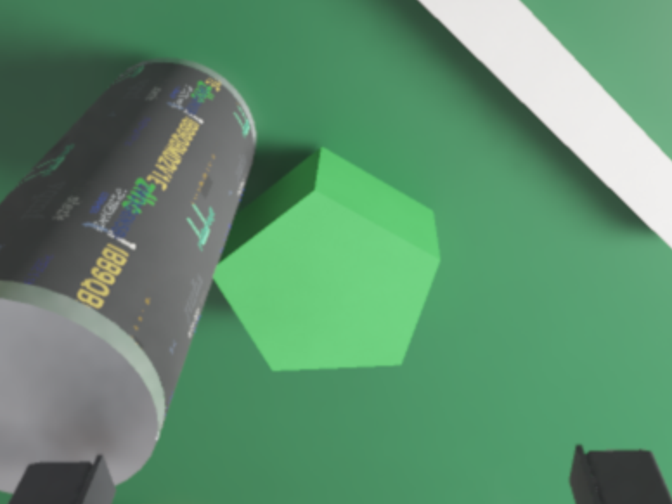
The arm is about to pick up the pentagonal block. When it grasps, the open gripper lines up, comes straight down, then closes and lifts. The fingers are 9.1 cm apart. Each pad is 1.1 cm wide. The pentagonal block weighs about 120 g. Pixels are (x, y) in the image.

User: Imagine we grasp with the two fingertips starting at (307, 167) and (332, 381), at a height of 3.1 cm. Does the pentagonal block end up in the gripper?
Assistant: Yes
